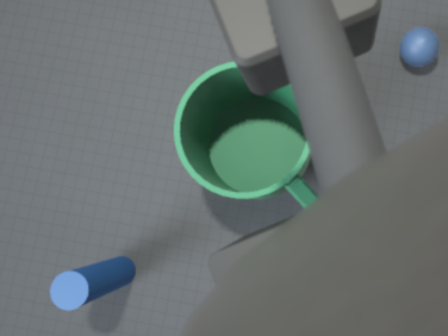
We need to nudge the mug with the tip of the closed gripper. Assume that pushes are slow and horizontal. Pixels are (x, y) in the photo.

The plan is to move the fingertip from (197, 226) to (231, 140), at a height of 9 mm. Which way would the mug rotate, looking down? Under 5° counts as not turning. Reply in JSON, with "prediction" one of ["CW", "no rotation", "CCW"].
{"prediction": "CW"}
